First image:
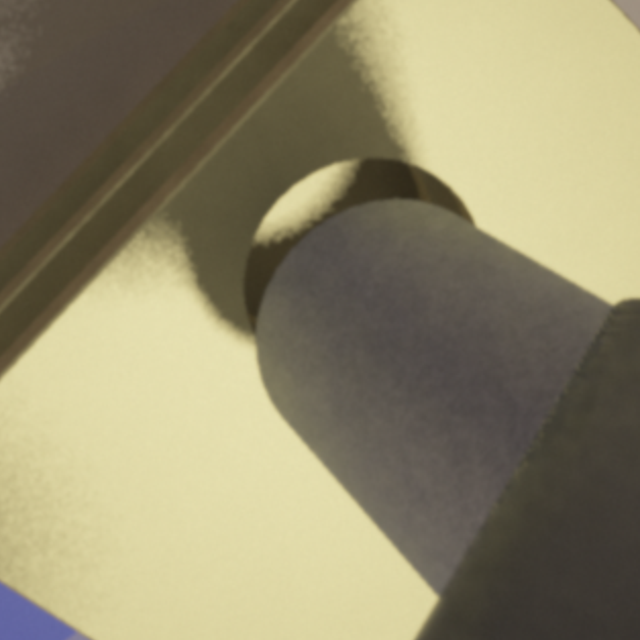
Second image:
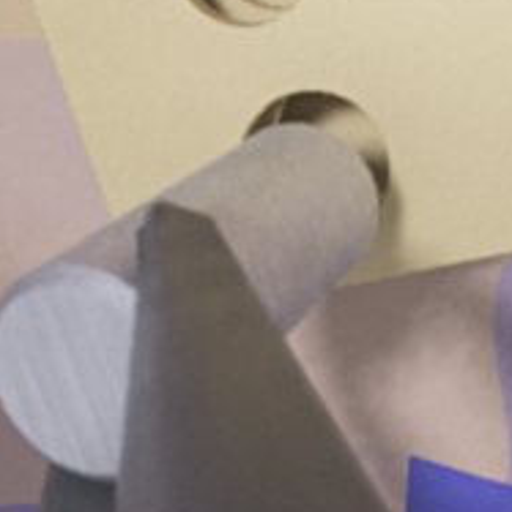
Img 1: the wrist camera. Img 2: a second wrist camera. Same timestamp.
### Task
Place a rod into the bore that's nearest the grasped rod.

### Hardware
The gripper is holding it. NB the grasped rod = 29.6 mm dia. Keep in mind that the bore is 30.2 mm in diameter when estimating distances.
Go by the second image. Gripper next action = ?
Tilt the rod's tail end 4° right, pivoting on its tip. Move the rod 3 mm left and 1 mm up in the image. Then slide it straight in.
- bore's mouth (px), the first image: (367,277)
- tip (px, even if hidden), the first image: (381,323)
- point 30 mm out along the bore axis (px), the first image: (443,355)
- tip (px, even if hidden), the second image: (301,202)
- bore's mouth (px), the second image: (312,167)
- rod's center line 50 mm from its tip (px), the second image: (180,300)
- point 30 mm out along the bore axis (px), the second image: (263,214)
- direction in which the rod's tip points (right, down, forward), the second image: [0.47, -0.41, 0.78]
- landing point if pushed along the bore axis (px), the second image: (326,175)
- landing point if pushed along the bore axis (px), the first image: (341,280)
